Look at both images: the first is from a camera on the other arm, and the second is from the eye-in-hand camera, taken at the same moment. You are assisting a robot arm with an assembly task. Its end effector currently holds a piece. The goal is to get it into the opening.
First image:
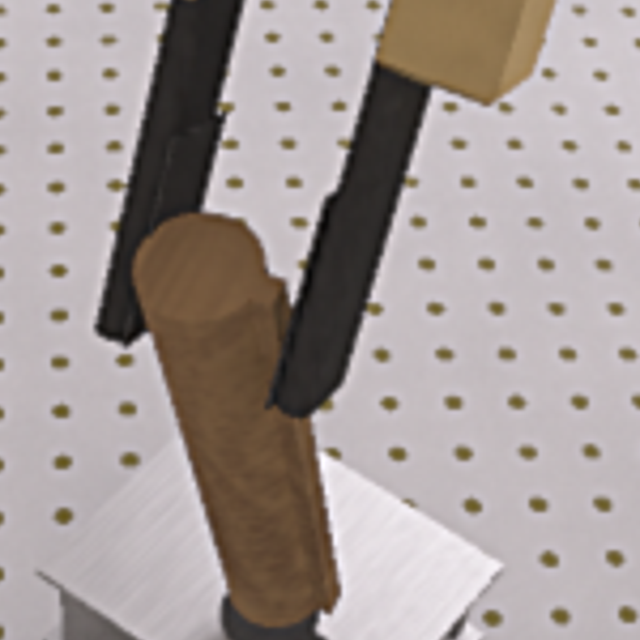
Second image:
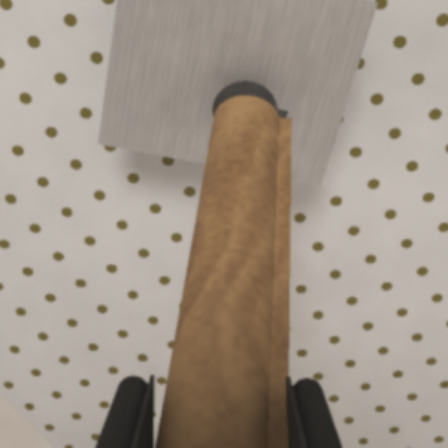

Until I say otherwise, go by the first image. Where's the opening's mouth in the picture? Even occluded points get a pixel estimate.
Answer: (269, 615)
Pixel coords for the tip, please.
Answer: (277, 581)
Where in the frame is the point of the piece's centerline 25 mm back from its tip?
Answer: (260, 514)
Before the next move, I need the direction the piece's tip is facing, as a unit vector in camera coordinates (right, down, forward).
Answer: [0.17, 0.36, 0.92]
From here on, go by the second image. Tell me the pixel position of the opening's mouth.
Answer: (244, 111)
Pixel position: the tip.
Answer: (246, 122)
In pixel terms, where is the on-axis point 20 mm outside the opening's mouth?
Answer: (245, 146)
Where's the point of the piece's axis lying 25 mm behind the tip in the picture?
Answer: (239, 193)
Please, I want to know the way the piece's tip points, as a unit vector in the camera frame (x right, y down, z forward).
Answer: [0.10, -0.59, 0.80]
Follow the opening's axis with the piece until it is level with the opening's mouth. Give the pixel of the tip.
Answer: (246, 107)
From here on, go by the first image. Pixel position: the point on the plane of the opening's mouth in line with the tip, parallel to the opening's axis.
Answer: (273, 611)
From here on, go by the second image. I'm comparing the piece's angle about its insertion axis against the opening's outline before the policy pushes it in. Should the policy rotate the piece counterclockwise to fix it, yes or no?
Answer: No.
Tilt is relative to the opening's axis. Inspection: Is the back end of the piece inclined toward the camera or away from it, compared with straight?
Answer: The back end is inclined 13° away from the camera.
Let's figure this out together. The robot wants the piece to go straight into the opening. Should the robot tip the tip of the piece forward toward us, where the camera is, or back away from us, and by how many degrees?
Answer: Back away from us, 13 degrees.
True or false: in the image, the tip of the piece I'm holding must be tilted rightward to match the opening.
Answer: False
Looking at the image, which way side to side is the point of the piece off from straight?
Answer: Right
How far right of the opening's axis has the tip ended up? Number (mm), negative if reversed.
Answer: 0
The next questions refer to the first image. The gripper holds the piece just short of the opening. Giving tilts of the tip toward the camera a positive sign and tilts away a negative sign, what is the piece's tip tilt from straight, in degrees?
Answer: -11°
